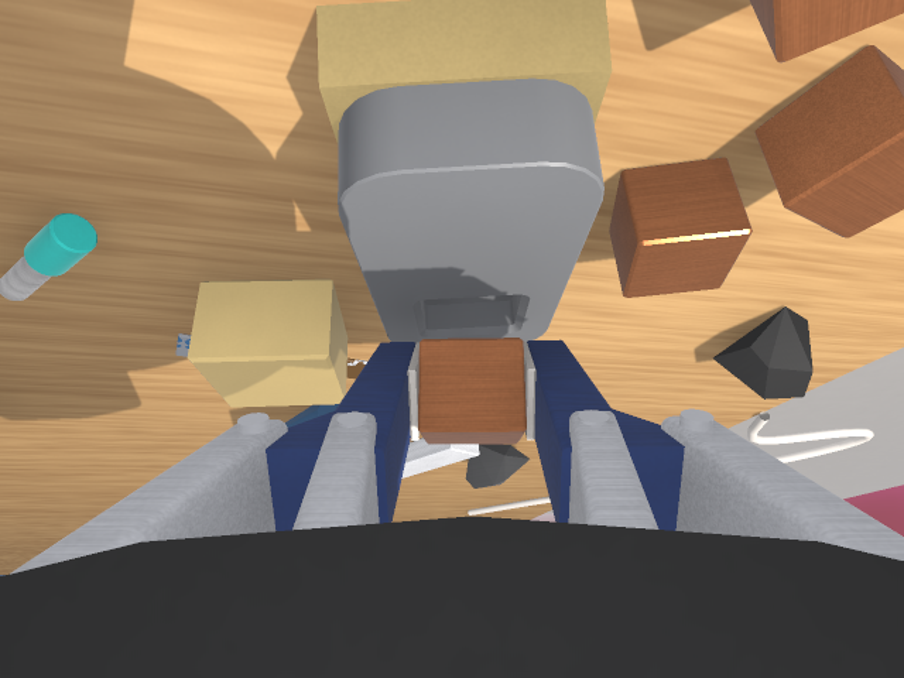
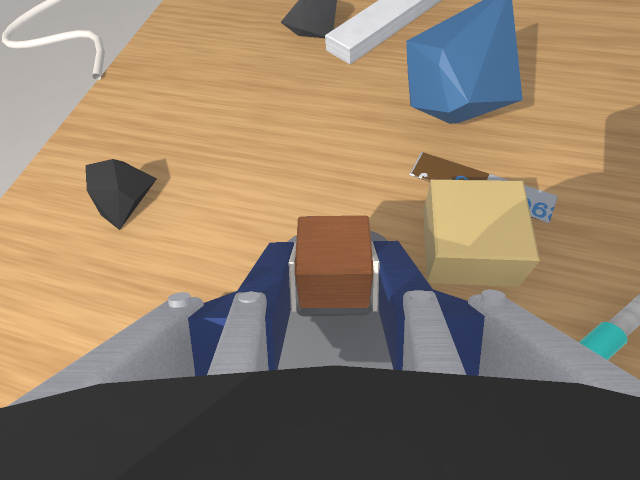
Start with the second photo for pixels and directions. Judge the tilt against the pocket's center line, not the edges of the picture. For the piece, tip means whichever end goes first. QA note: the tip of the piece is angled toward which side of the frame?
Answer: Left

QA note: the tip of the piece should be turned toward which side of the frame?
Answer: Right

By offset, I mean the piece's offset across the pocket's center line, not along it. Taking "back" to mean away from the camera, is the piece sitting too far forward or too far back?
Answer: too far forward

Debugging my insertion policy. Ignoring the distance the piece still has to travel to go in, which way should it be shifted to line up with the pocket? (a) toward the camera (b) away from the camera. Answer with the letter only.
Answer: b
